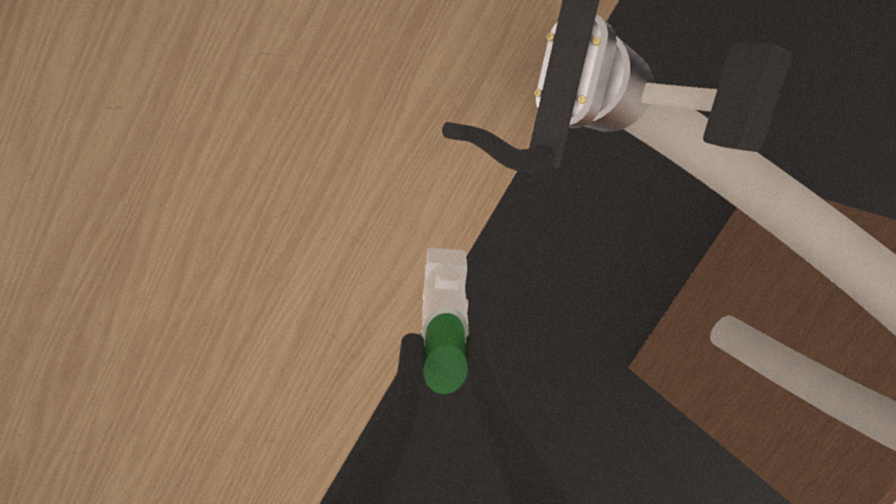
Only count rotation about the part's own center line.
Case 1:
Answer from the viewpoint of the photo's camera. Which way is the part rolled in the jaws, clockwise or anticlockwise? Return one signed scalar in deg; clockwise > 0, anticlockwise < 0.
6.0
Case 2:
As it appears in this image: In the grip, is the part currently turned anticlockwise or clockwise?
Clockwise
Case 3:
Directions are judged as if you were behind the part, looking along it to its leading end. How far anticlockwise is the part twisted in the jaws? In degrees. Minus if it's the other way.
-6.0
